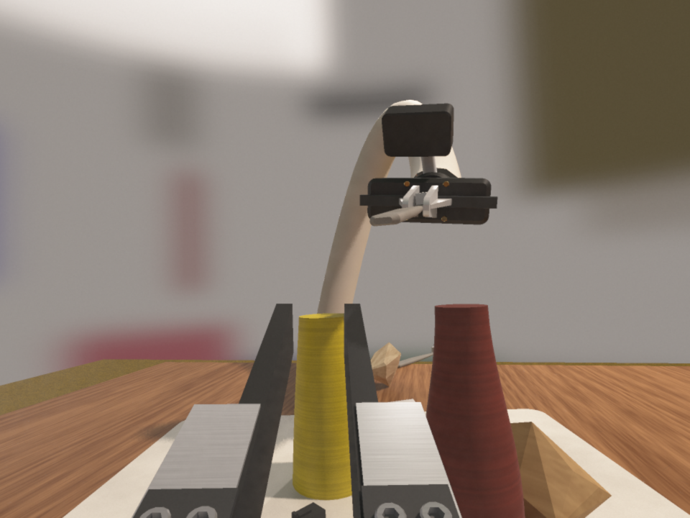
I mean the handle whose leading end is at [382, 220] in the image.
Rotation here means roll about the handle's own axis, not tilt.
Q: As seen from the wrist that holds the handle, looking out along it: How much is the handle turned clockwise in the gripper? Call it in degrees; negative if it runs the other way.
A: 7
